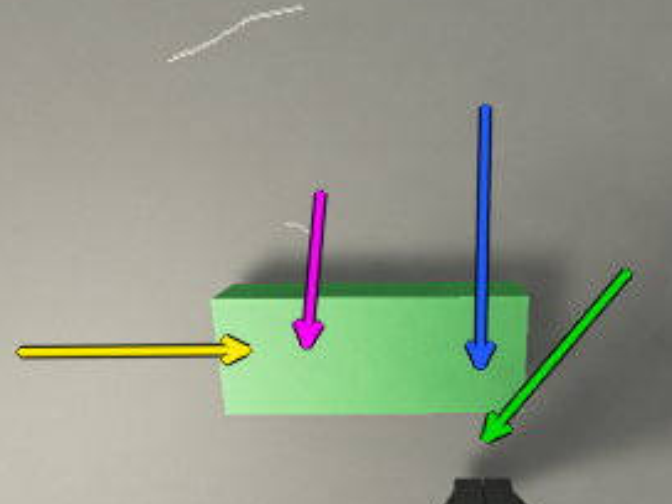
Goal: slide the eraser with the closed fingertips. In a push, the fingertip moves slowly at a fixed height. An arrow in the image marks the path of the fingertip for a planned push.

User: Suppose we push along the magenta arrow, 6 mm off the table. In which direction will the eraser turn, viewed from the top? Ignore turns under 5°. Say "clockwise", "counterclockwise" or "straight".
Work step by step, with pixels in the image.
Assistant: The push goes from [320, 194] to [306, 343].
In the image, it goes mostly down.
The center of mass is at [374, 346].
The push's line passes left of the center of mass.
Pushing down, left of the center of mass, turns it counterclockwise.
Answer: counterclockwise
